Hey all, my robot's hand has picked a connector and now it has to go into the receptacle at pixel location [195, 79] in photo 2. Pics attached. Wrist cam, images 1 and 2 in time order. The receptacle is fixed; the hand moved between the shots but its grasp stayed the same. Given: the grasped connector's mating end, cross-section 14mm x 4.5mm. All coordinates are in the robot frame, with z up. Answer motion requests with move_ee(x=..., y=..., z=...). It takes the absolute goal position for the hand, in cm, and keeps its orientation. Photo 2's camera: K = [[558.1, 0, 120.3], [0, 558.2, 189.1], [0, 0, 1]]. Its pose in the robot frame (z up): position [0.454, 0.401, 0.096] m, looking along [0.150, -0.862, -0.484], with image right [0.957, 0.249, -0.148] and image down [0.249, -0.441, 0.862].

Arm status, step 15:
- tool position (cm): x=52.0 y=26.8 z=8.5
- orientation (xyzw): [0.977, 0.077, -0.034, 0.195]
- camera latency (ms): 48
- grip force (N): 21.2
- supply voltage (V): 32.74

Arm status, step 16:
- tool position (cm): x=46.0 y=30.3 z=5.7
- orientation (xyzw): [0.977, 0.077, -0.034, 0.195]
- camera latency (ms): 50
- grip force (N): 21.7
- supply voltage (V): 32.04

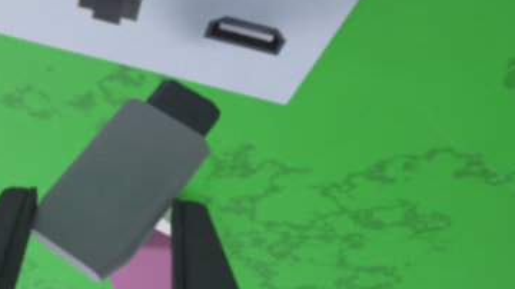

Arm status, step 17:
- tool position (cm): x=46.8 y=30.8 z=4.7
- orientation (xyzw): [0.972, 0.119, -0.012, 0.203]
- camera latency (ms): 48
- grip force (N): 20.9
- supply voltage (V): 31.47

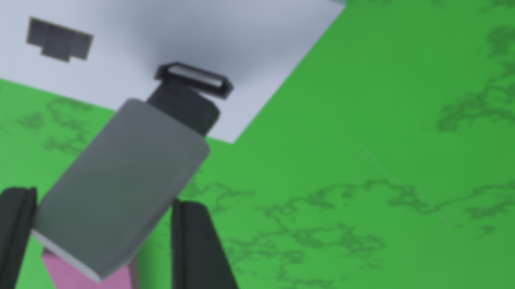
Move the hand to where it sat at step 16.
move_ee(x=46.0, y=30.3, z=5.7)
